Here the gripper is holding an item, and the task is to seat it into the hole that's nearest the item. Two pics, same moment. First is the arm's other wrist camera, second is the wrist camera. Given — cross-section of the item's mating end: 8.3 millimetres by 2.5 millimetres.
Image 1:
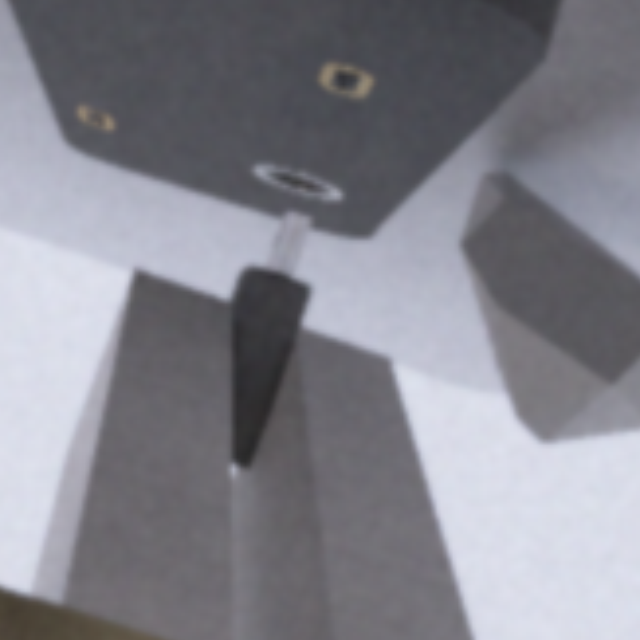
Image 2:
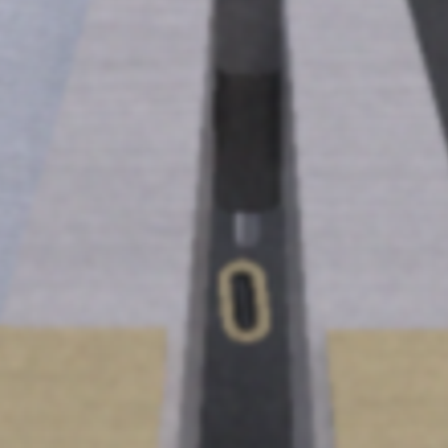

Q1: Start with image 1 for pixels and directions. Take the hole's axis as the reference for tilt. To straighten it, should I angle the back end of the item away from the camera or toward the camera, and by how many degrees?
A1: Toward the camera, 2.4 degrees
